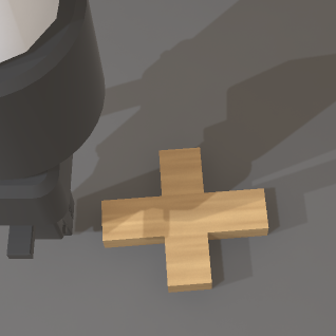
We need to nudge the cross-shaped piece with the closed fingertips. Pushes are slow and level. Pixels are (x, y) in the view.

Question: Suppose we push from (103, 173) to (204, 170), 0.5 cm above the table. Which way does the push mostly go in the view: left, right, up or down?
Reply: right

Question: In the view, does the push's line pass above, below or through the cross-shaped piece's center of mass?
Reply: Above it

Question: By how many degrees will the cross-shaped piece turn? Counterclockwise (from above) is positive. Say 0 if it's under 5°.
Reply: -37
